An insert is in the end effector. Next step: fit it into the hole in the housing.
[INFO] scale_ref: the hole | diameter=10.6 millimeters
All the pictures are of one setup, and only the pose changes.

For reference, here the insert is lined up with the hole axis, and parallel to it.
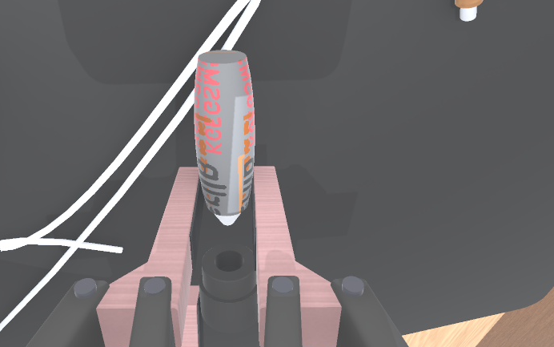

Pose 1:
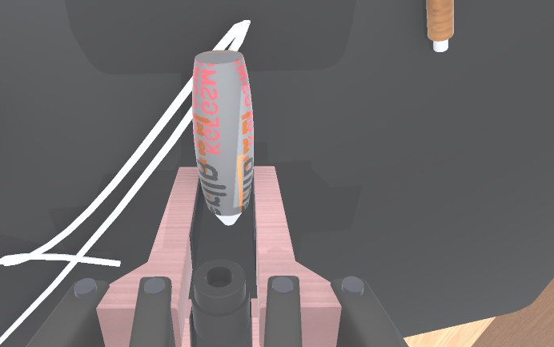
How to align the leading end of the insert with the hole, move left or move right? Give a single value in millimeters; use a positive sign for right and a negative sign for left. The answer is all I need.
-4.5
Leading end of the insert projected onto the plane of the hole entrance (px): (231, 285)

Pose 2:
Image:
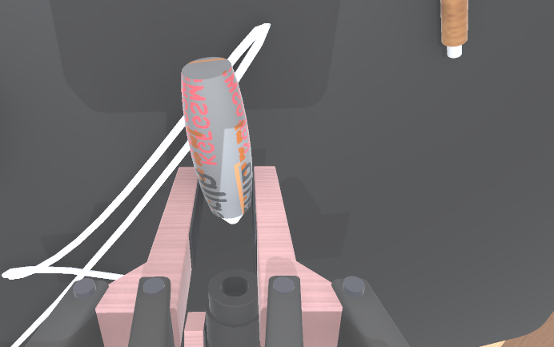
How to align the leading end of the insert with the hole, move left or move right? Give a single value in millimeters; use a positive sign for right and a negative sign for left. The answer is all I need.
0.0
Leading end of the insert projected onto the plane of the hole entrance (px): (234, 286)

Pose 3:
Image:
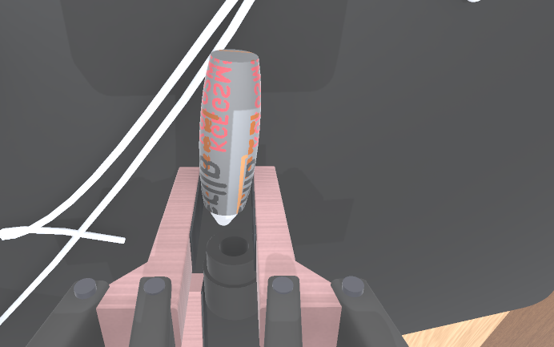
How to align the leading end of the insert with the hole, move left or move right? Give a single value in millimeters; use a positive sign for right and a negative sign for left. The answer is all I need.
3.5
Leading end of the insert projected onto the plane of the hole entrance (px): (224, 248)

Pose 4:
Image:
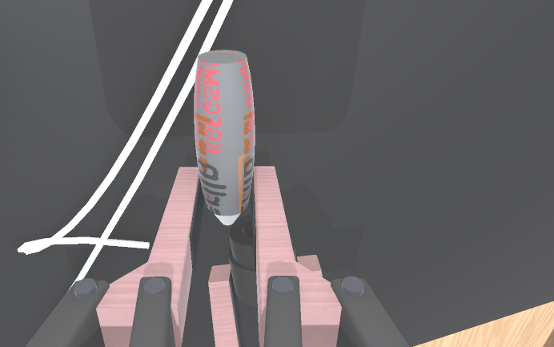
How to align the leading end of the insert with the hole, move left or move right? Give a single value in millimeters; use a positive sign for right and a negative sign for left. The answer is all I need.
9.7
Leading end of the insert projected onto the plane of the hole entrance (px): (228, 227)

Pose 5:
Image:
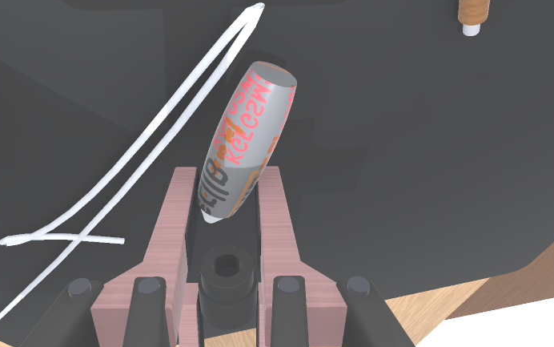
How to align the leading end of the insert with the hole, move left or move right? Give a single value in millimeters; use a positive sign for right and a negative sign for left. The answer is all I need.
5.1
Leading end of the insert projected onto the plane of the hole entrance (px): (213, 265)

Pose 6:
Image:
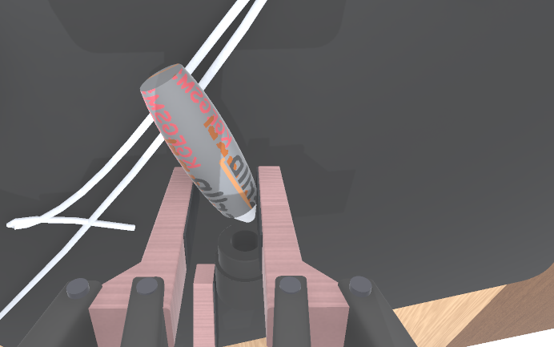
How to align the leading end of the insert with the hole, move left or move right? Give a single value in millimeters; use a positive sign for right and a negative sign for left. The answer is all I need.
-1.6
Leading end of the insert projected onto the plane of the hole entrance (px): (249, 244)
